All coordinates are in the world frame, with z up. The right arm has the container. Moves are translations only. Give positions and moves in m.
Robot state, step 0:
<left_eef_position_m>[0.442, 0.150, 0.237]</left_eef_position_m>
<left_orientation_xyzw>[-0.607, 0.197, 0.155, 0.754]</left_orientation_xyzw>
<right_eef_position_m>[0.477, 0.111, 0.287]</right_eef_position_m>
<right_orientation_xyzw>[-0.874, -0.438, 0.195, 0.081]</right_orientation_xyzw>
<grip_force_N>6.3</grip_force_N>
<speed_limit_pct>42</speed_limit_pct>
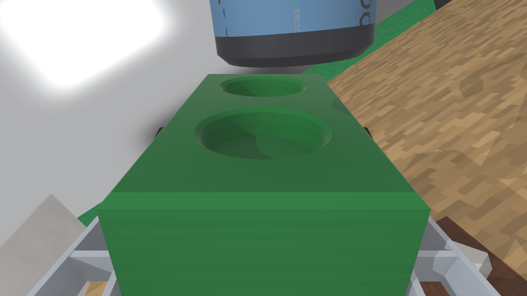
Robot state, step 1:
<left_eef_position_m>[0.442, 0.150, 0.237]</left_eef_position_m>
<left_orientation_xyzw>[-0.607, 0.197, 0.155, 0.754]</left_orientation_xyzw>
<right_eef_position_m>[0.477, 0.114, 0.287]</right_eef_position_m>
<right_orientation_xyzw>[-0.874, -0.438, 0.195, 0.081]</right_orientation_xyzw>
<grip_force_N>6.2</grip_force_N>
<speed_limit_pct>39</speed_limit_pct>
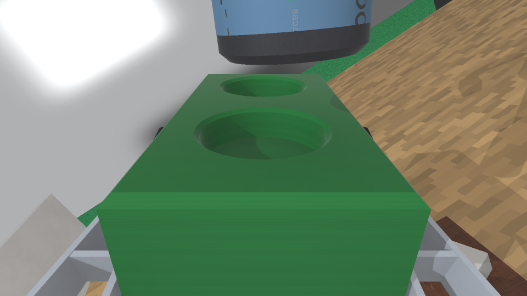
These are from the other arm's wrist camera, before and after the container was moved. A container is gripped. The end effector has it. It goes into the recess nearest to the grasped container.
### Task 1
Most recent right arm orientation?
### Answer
[-0.874, -0.438, 0.195, 0.081]
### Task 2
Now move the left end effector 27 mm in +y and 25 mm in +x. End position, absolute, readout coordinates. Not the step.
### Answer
[0.467, 0.177, 0.237]
